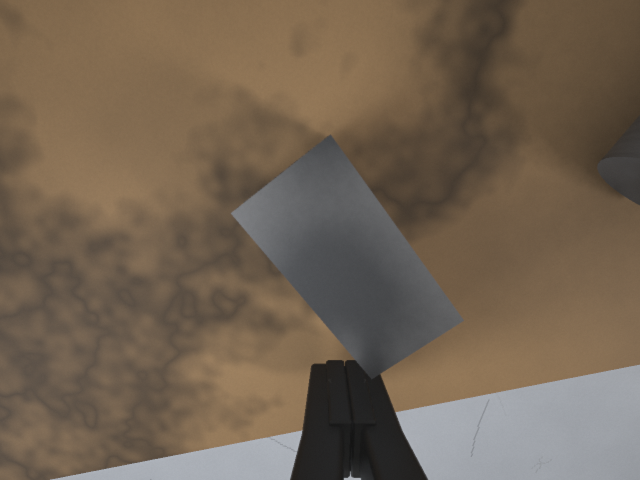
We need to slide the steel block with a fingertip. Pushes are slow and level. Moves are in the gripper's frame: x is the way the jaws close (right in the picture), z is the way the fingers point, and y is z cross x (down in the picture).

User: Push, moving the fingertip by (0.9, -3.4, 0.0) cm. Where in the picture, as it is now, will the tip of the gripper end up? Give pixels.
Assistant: (377, 291)

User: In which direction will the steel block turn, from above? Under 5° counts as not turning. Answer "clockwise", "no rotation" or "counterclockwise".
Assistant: counterclockwise
